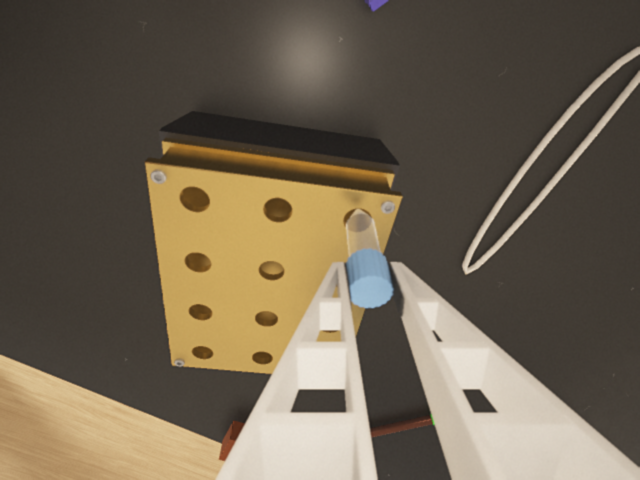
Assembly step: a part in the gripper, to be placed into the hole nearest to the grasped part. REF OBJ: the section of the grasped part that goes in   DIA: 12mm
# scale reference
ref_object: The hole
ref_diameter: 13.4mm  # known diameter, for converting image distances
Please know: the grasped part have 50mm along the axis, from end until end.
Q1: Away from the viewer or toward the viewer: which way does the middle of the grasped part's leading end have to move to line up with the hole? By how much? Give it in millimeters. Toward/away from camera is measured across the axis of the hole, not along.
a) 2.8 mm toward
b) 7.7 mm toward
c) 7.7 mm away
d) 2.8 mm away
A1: c
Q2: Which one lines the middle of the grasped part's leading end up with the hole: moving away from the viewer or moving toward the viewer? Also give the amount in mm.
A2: Away, 7.7 mm
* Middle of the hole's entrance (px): [357, 220]
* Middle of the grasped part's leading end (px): [358, 211]
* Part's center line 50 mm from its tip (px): [370, 292]
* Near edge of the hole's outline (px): [355, 208]
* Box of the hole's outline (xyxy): [343, 208, 371, 232]
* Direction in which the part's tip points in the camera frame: [0.00, -0.60, 0.80]
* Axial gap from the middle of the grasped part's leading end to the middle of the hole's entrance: 4.6 mm
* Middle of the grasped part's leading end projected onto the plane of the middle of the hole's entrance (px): [357, 206]
